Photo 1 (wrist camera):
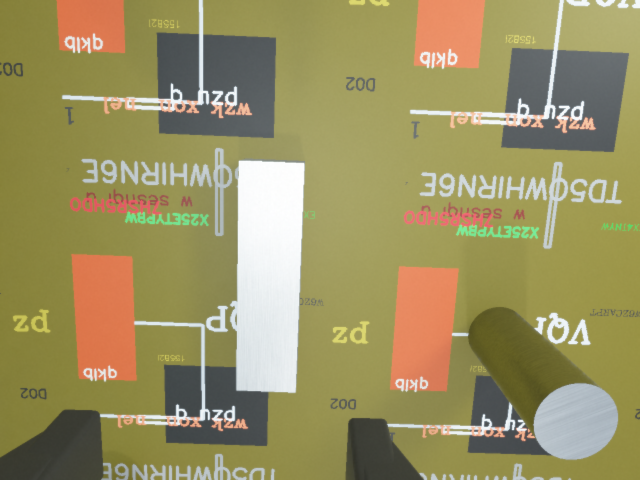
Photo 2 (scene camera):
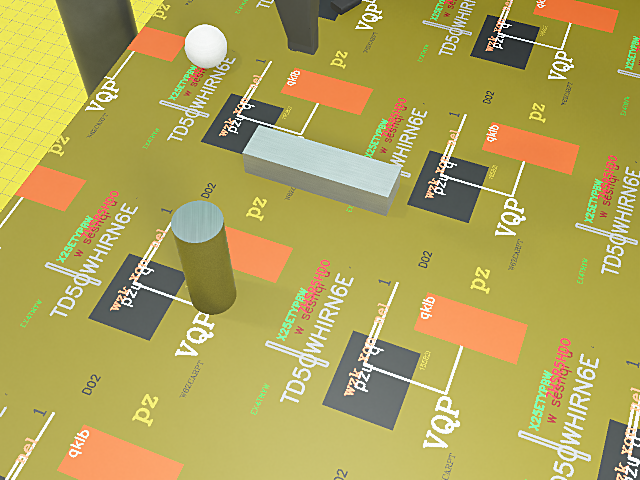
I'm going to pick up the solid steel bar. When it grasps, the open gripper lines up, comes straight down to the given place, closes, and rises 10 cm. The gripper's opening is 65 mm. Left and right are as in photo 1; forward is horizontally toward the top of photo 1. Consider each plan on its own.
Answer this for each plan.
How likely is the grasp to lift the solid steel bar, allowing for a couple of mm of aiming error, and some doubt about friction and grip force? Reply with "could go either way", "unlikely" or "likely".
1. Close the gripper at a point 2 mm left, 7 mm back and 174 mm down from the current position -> could go either way
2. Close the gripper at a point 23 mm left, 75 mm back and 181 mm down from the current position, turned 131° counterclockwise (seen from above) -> unlikely
